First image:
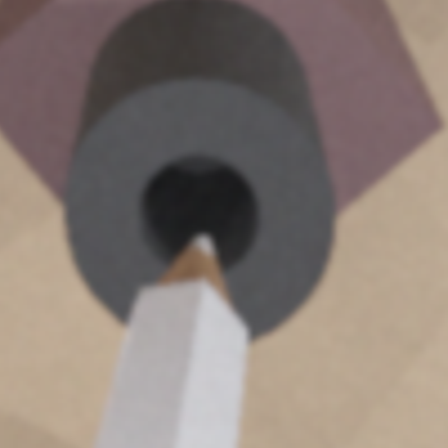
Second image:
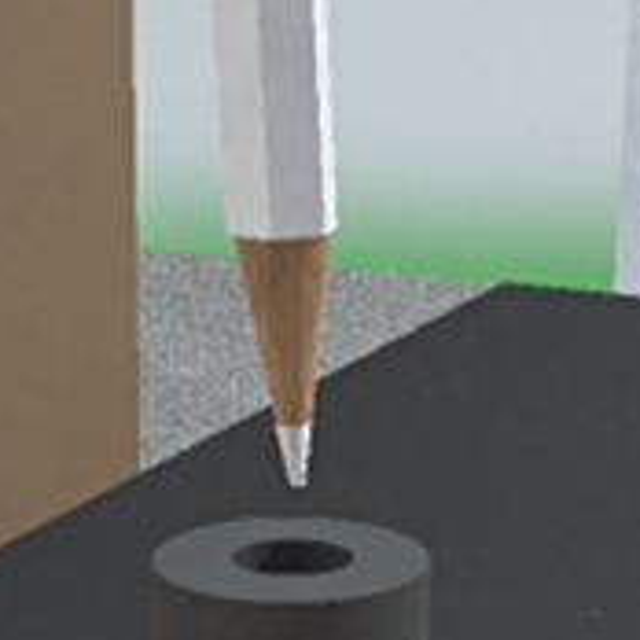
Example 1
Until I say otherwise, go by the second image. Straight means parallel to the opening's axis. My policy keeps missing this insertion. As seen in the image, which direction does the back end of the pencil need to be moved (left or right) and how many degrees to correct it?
Right, 4 degrees

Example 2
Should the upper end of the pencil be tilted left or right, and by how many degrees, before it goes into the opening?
Right, 4 degrees

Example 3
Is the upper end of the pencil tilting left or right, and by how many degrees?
Left, 4 degrees
